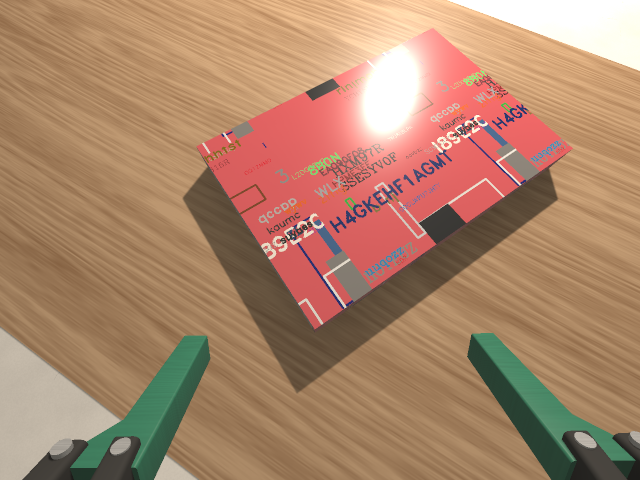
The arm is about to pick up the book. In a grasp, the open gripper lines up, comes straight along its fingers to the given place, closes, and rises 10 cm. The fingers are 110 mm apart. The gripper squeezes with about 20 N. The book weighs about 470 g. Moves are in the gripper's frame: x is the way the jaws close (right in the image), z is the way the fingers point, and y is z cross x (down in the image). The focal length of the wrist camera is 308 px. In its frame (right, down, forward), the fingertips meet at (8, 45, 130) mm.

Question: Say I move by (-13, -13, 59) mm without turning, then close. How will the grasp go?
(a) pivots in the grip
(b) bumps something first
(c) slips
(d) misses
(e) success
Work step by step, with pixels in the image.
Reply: Open fingertips: (217, 262) and (403, 261)
Their height above the table: 9 mm
Way in: a finger hits the book at (411, 261).
Answer: b

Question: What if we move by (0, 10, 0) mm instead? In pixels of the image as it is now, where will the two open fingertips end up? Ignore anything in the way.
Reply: (211, 366) and (465, 363)

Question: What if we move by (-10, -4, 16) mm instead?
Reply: (197, 318) and (433, 316)

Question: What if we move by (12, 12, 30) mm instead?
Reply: (253, 329) and (462, 328)
